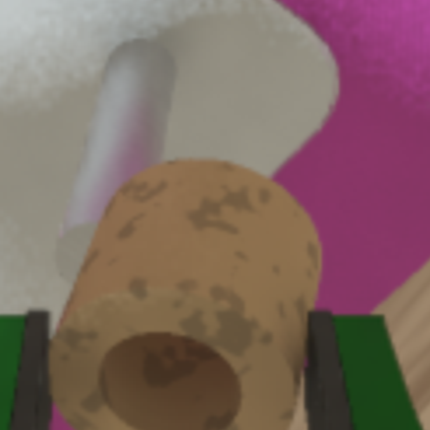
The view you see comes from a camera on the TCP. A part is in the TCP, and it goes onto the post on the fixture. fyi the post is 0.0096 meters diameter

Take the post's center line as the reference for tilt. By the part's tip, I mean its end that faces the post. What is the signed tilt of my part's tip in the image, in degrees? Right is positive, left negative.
6°

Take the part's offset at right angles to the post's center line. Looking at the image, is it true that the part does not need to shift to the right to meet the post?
Yes

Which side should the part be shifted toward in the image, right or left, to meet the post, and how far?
Left, 11.1 mm

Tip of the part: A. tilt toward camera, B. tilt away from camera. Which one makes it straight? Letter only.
B

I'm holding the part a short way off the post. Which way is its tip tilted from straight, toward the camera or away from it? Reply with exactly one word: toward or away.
toward

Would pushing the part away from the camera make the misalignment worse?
No

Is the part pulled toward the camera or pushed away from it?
pulled

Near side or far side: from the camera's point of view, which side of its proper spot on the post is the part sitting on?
Near side
